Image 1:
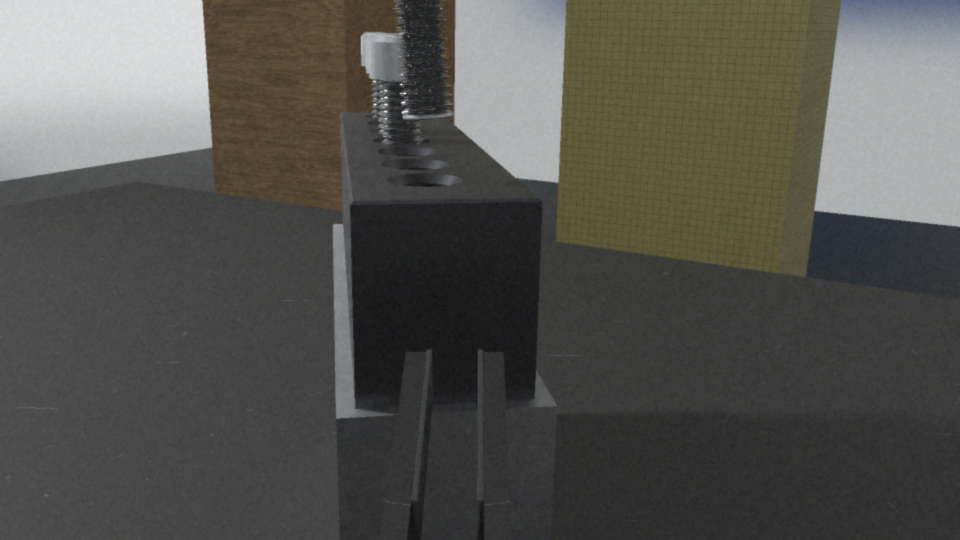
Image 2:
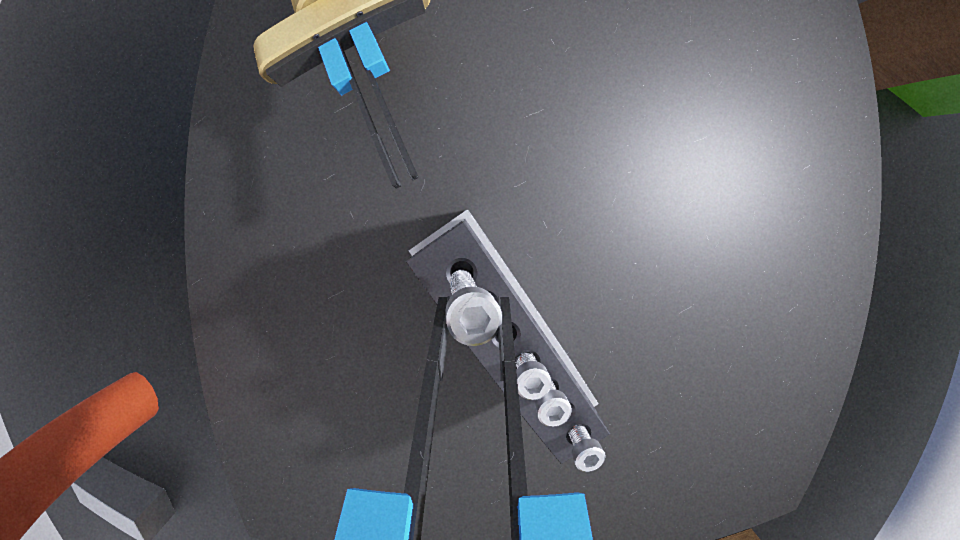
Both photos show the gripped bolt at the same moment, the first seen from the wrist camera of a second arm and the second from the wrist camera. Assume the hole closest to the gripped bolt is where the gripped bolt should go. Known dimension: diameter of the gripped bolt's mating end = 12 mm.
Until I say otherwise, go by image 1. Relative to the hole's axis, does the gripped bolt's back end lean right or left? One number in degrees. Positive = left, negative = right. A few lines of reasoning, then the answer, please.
Tip at (428, 117)
20 mm back along its center line: (421, 25)
If it were straight, that would be at (428, 25)
The difference has a component of 7.6 px left
At about 4.58 px/mm, that's 7.6 / 4.58 = 1.7 mm
Its back end leans asin(1.7 / 20) = 5° that way, so its tip points right
So: 5
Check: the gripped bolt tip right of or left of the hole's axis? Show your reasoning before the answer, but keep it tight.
Tip at (428, 117), hole at (424, 179)
Gap along the axis ≈ 13.8 mm
Pushed straight in, it lands at (428, 178)
Its miss has a component of 3.9 px right
Scale that way ≈ 4.39 px/mm
Offset = 3.9 / 4.39 = 0.9 mm
So: right
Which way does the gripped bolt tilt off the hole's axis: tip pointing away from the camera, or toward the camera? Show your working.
If it were straight, the gripped bolt would be seen about 84° from end-on
It's seen about 86° from end-on
Its back end leans 86 - 84 = 2° away from the camera, so its tip points toward the camera
So: toward
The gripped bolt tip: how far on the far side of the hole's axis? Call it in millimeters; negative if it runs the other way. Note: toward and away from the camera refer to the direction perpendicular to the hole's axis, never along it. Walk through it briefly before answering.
Tip at (428, 117), hole at (424, 179)
Gap along the axis ≈ 13.8 mm
Pushed straight in, it lands at (428, 178)
Its miss has a component of 1.2 px away from the camera
Scale that way ≈ 0.78 px/mm
Offset = 1.2 / 0.78 = 1.5 mm
So: 1.5
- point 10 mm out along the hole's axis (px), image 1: (424, 135)
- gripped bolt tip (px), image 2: (461, 281)
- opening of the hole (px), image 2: (461, 273)
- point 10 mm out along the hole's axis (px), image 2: (461, 276)
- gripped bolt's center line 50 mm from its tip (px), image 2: (469, 304)
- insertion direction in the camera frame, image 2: [-0.03, -0.14, 0.99]
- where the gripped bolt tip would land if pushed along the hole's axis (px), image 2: (461, 276)
